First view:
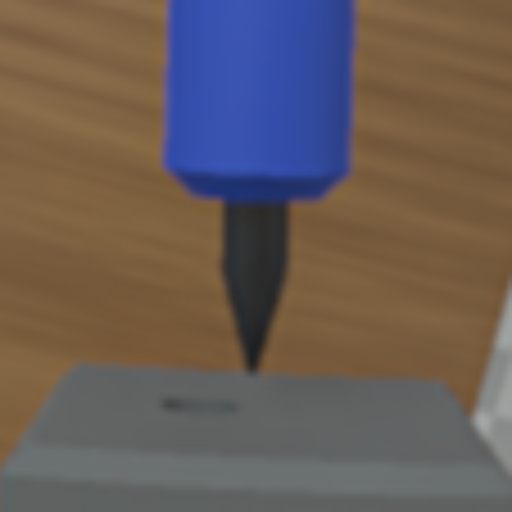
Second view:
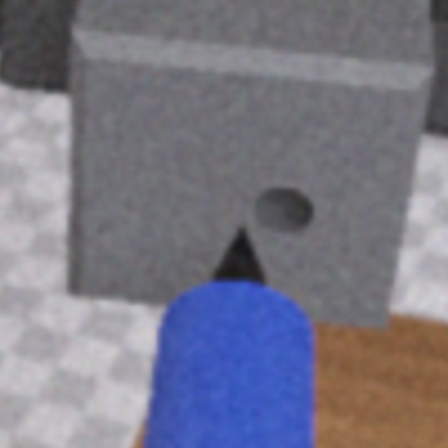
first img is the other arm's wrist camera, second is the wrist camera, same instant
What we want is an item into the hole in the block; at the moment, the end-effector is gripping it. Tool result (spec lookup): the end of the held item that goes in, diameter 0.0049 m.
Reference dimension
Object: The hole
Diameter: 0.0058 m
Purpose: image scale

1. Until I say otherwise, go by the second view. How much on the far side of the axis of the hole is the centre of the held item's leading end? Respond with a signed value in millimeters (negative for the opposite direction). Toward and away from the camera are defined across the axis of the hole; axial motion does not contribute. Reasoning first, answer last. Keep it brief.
The second view: tip at [242, 228], hole at [283, 210]
The first view: tip at [252, 373], hole at [200, 405]
Let g be the gap along the axis, d the offset away from the second view's camera, and s the offset to the right in the second view
s ≈ -3.7 mm
In the second view it looks 2.0 mm out along the axis: 0.64 g + 0.77 d + 0.02 s = 2.0
In the first view it looks 2.5 mm out along the axis: 0.98 g + 0.21 d = 2.5
Solving: g = 2.4 mm, d = 0.7 mm
Answer: 0.7

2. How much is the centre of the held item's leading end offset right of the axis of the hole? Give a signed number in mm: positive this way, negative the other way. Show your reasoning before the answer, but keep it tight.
Tip at [242, 228], hole at [283, 210]
Gap along the axis ≈ 2.5 mm
Pushed straight in, it lands at [244, 212]
Its miss has a component of 38.6 px left
Scale that way ≈ 10.51 px/mm
Offset = 38.6 / 10.51 = 3.7 mm
Answer: -3.7
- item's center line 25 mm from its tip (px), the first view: [261, 31]
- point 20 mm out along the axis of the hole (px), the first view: [212, 132]
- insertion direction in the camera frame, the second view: [0.03, -0.49, 0.87]
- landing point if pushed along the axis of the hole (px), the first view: [250, 406]
